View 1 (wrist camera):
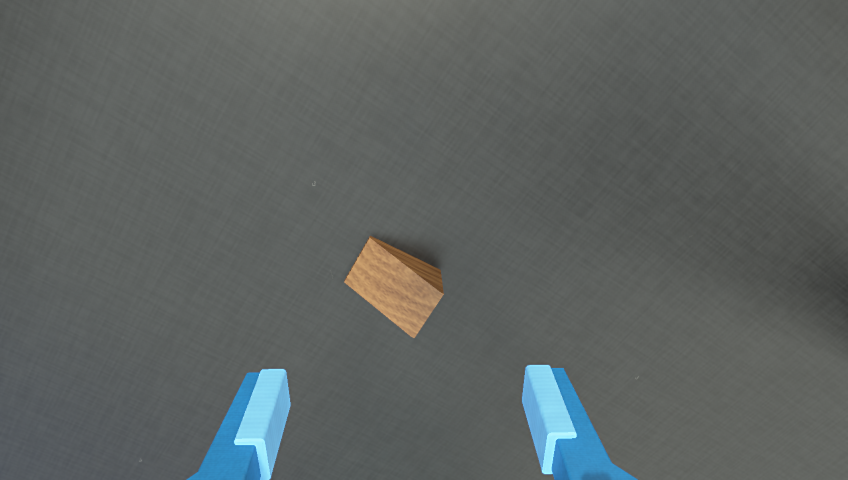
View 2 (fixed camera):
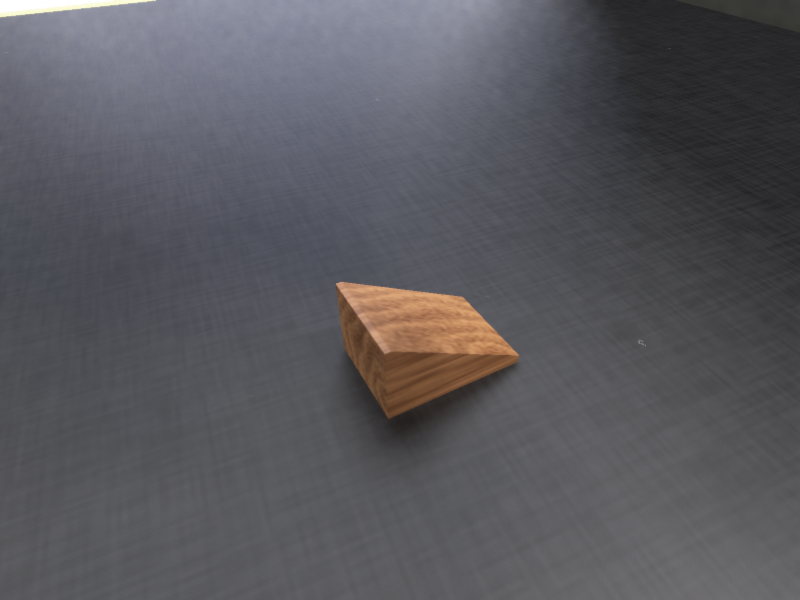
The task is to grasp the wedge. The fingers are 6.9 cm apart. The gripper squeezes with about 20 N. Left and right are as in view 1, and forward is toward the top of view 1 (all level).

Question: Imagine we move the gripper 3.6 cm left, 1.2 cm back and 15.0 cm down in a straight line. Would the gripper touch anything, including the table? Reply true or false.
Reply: false
